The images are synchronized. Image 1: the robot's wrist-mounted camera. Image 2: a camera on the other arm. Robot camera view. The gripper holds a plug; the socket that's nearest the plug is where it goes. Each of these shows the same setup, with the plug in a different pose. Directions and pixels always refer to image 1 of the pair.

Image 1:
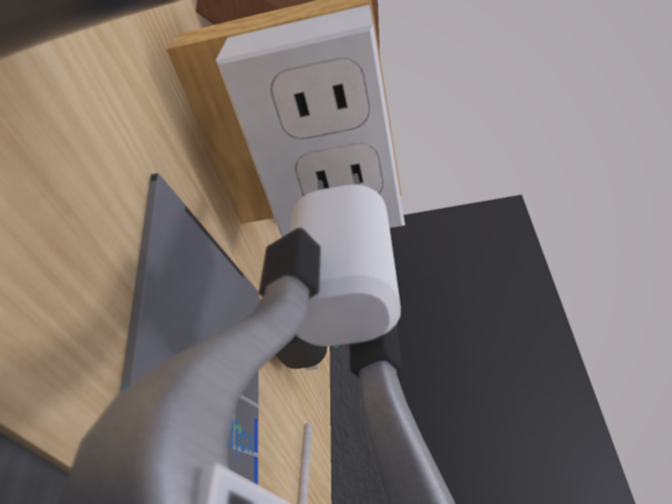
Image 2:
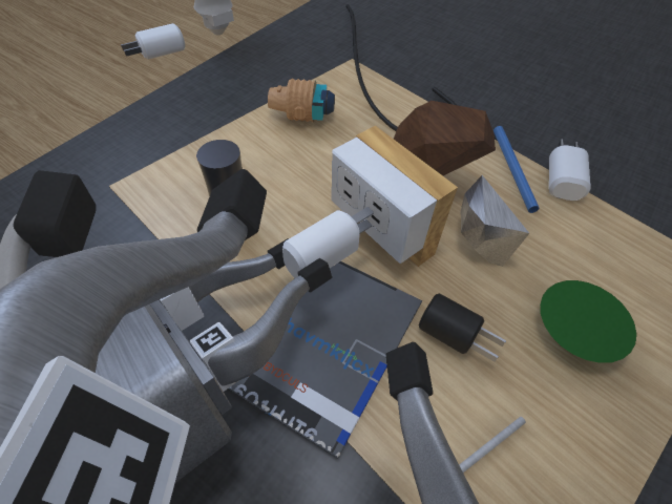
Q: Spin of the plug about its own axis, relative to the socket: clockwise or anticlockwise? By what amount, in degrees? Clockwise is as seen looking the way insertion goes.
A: 0°
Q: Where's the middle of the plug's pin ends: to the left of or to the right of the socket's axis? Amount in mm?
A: 0.2 mm left
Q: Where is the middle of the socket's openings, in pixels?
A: (339, 177)
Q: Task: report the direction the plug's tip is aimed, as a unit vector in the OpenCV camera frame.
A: [0.00, -0.65, 0.76]

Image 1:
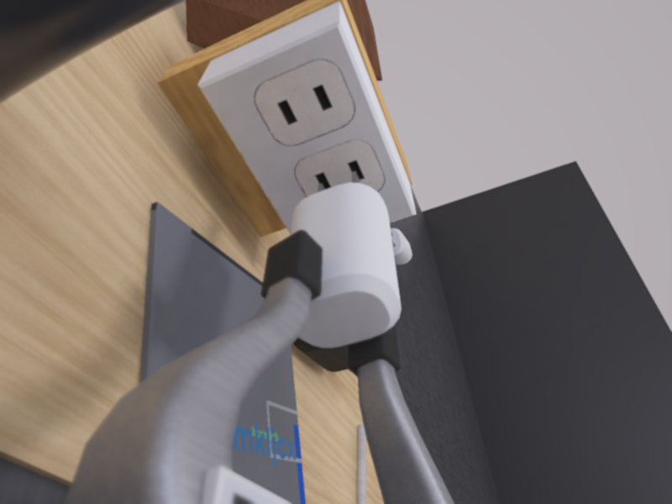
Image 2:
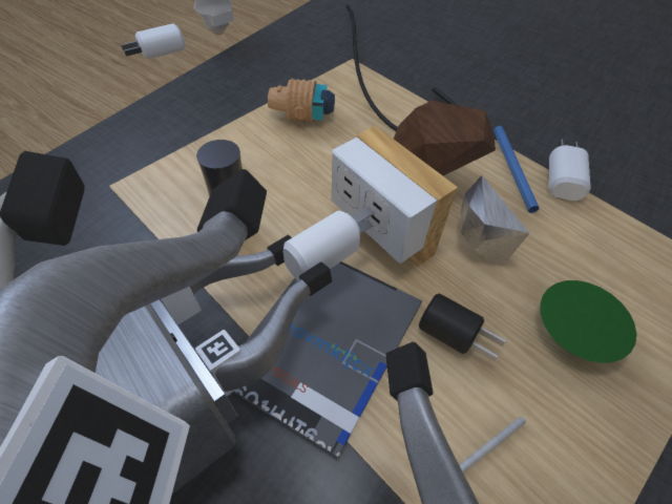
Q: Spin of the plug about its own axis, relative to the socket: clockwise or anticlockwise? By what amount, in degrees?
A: 0°
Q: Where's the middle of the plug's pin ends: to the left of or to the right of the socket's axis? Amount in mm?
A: 0.0 mm
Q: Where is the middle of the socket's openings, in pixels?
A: (339, 176)
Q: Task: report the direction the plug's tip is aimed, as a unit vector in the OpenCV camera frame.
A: [0.00, -0.65, 0.76]

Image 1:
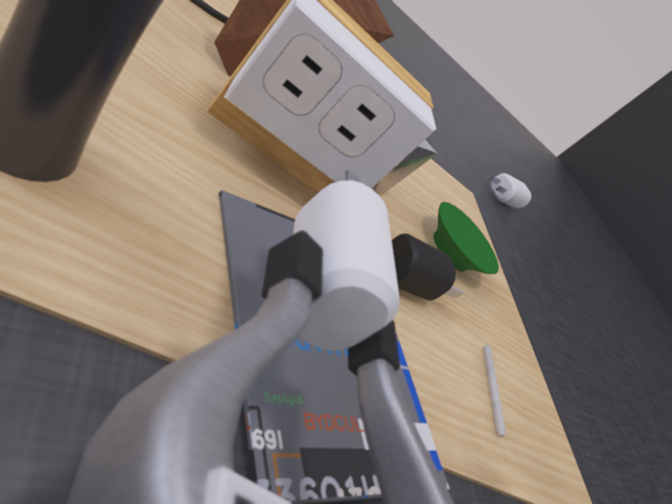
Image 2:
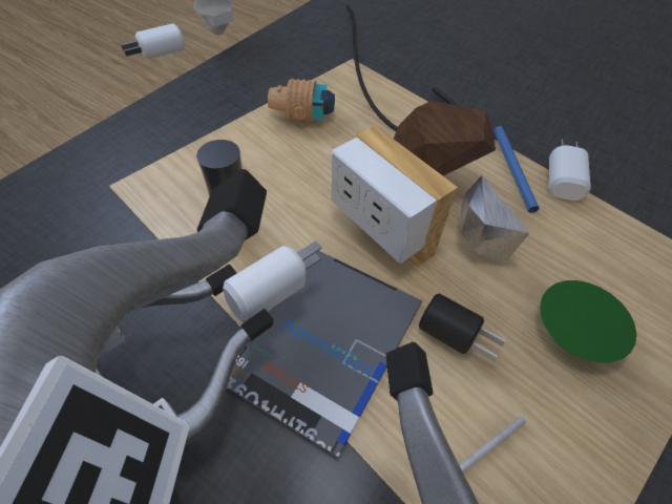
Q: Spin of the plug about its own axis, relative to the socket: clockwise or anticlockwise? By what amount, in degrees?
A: 3° clockwise
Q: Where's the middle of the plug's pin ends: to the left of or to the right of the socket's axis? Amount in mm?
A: 5.0 mm left
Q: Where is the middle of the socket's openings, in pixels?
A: (356, 123)
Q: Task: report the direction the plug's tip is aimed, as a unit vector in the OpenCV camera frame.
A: [0.00, -0.63, 0.77]

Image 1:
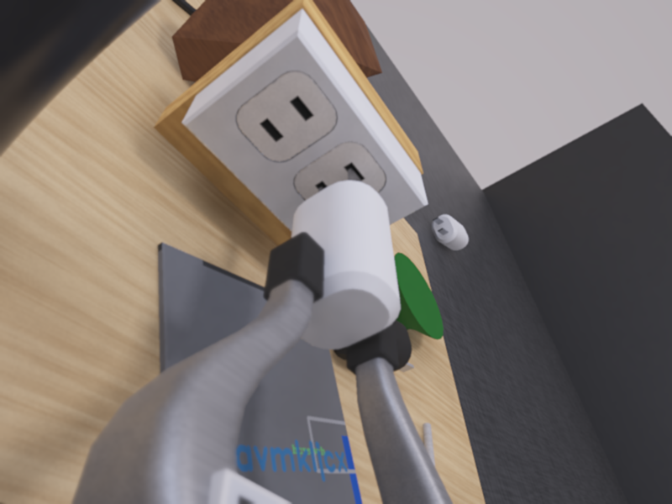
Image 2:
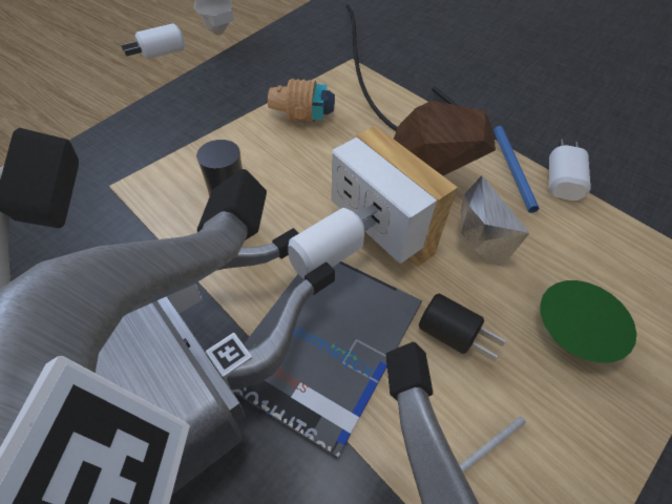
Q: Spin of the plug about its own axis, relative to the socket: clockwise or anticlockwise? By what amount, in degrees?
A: 0°
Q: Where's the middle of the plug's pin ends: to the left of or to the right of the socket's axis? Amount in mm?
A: 0.0 mm
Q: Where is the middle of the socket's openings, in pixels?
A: (339, 182)
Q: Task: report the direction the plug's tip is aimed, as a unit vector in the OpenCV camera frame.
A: [0.00, -0.65, 0.76]

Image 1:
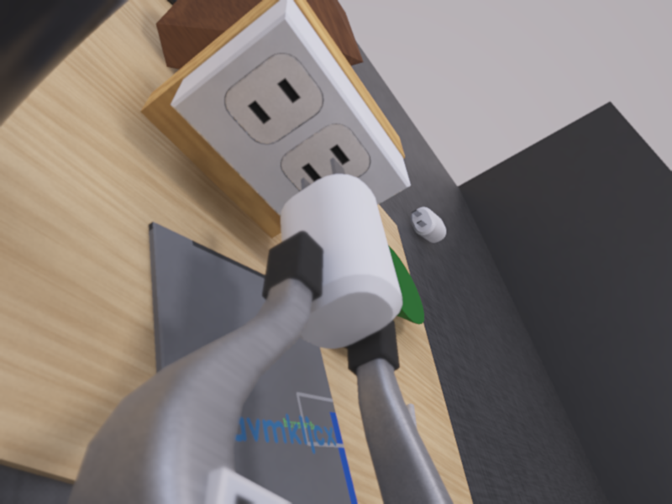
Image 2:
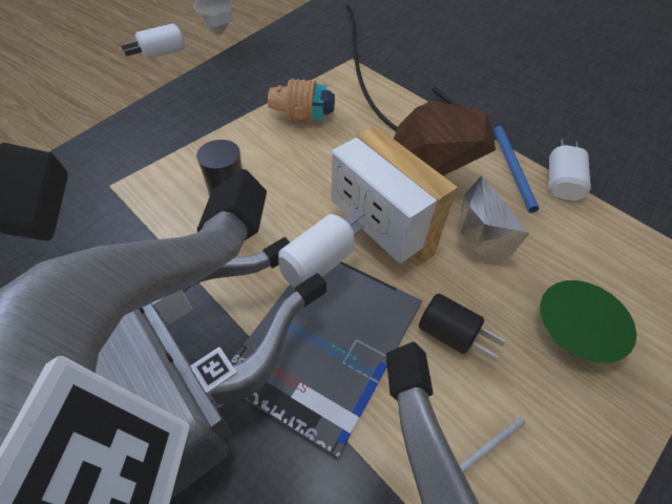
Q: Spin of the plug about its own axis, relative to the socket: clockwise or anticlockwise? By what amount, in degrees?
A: 1° anticlockwise
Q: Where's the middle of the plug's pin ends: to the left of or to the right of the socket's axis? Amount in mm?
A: 1.4 mm left
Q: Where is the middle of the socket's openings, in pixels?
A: (325, 164)
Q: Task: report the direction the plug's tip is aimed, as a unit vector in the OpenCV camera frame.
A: [-0.11, -0.71, 0.70]

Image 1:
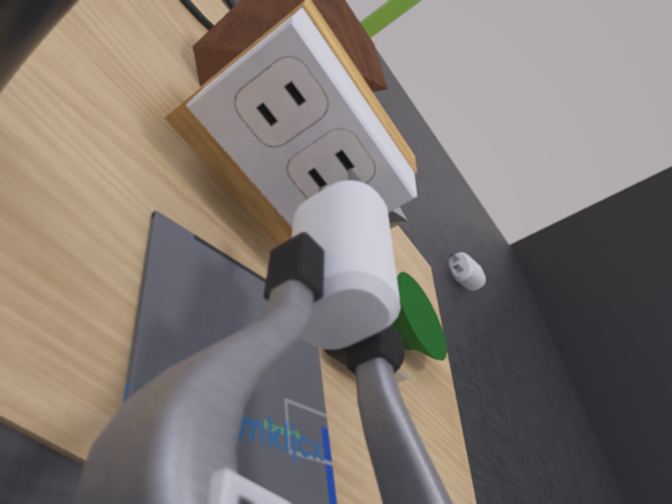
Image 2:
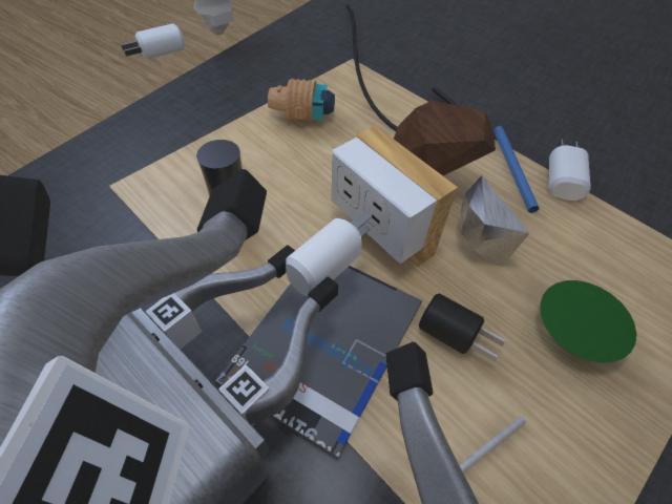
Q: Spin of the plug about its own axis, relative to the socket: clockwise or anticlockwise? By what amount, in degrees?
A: 0°
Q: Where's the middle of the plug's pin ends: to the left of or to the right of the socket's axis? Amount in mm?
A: 4.2 mm right
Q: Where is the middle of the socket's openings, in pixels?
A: (330, 169)
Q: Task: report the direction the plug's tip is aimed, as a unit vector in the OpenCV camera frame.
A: [0.00, -0.65, 0.76]
